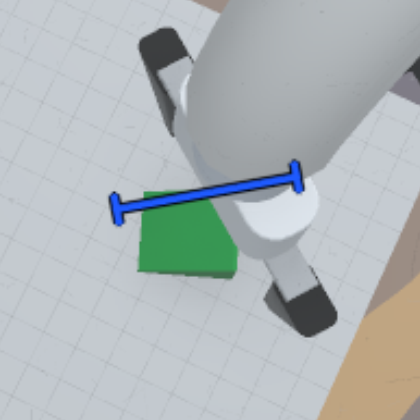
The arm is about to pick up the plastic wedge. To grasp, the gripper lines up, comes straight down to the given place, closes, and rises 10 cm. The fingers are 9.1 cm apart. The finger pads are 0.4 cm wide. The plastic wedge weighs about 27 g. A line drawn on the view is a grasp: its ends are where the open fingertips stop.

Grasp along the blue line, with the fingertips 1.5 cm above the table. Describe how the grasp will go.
It slips out as the fingers close.
